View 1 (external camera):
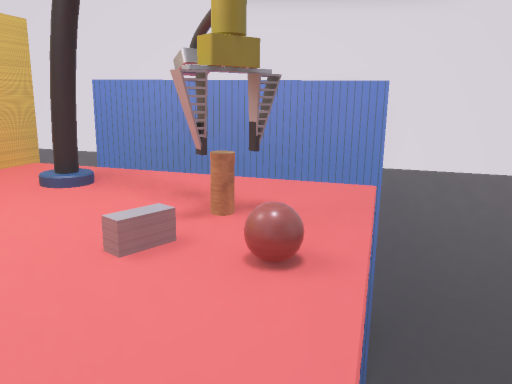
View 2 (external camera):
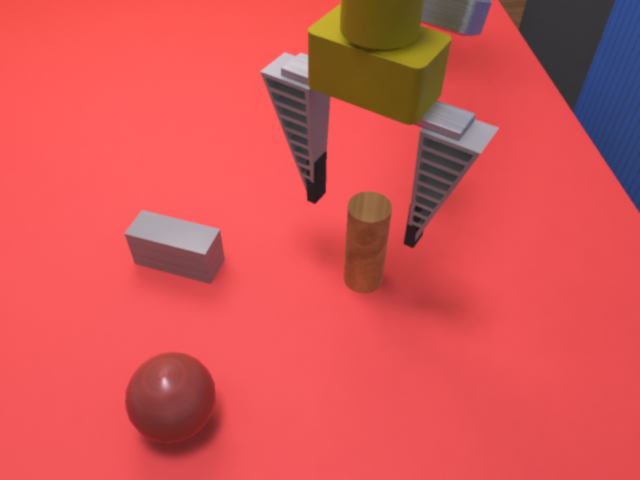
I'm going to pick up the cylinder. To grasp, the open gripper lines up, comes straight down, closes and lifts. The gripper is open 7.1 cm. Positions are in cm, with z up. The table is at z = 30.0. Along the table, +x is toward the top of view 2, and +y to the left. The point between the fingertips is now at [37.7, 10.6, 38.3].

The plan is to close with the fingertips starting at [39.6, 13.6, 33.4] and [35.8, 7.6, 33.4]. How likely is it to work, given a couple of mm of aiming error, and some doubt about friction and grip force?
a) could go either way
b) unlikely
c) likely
c
